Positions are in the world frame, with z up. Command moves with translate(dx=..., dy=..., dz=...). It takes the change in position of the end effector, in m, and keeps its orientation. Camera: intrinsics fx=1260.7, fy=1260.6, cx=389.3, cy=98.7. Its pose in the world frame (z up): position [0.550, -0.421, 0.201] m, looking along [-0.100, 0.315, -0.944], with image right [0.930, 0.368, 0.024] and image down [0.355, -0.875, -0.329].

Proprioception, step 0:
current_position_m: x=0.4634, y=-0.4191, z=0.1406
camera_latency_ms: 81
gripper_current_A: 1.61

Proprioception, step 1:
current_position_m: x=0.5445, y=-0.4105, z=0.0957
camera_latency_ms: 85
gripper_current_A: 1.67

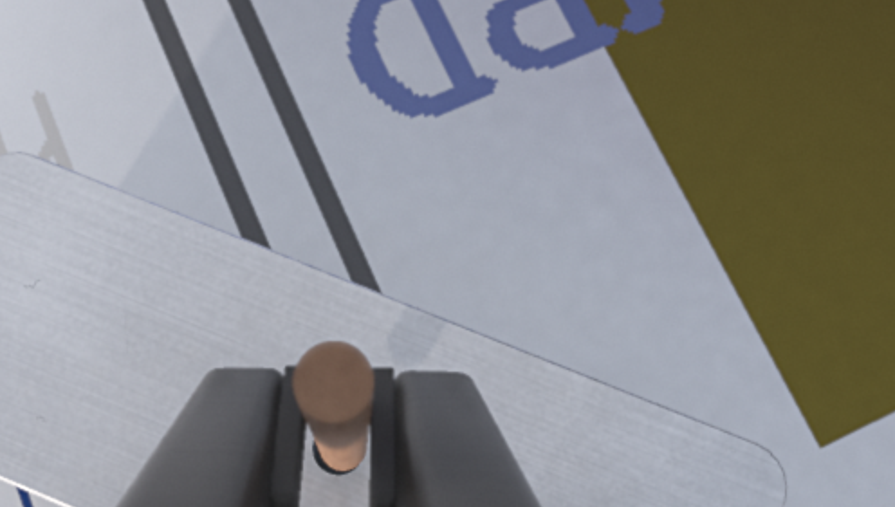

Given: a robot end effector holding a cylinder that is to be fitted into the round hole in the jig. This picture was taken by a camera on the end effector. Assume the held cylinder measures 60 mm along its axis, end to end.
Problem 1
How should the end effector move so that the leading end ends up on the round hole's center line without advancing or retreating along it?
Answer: translate(dx=-0.0007, dy=0.0000, dz=0.0000)
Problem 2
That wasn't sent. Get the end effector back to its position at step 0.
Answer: translate(dx=-0.0811, dy=-0.0086, dz=0.0449)
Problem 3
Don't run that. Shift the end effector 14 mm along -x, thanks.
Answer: translate(dx=-0.0140, dy=0.0000, dz=0.0000)
